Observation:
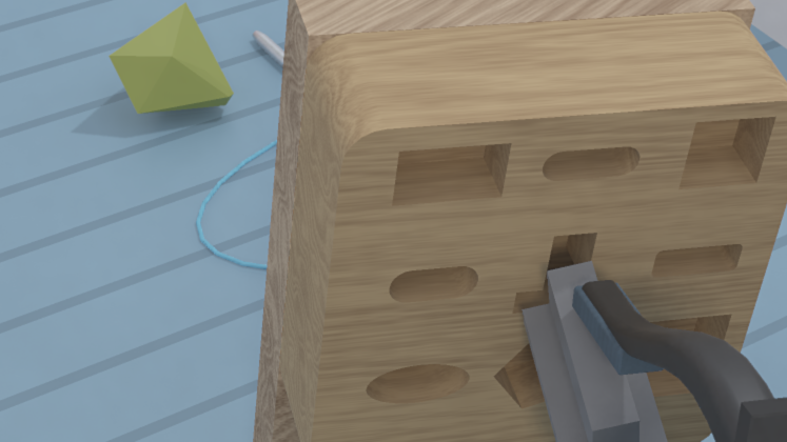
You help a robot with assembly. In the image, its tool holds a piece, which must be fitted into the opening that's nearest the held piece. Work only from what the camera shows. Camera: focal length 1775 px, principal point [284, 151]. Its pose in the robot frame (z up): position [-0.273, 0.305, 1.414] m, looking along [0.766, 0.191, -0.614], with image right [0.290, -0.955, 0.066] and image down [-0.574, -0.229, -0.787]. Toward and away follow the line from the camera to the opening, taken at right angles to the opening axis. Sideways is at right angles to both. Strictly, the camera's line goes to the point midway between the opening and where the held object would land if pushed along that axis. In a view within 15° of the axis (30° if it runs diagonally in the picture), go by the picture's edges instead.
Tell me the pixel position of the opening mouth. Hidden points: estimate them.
[567, 272]
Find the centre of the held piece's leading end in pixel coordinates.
[570, 288]
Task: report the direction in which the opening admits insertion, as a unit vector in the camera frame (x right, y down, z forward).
[-0.20, -0.61, 0.76]
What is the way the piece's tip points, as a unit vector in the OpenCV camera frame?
[-0.17, -0.83, 0.53]
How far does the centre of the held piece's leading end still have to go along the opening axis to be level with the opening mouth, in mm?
9 mm
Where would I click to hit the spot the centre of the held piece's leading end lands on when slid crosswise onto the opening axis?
[577, 292]
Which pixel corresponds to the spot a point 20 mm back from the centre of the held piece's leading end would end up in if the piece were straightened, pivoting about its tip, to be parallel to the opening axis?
[593, 336]
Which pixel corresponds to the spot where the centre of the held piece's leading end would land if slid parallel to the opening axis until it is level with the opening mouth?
[561, 269]
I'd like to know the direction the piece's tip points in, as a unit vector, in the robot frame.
[0.83, 0.45, 0.32]
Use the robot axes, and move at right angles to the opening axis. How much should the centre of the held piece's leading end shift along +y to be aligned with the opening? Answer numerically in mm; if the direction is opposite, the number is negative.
-2
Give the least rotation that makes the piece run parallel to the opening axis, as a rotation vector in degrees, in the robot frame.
[-9, 16, 0]
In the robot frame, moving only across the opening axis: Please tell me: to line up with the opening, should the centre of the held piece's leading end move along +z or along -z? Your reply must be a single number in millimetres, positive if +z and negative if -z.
-2
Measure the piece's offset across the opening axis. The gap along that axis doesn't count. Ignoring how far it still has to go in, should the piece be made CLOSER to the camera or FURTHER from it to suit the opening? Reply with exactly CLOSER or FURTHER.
FURTHER
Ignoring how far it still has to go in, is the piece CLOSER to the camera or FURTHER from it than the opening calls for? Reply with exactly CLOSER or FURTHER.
CLOSER
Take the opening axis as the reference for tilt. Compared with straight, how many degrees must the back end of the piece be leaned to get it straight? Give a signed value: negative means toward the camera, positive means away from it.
-16°
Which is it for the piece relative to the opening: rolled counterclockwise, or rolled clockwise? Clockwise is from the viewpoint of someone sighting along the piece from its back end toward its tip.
Counterclockwise
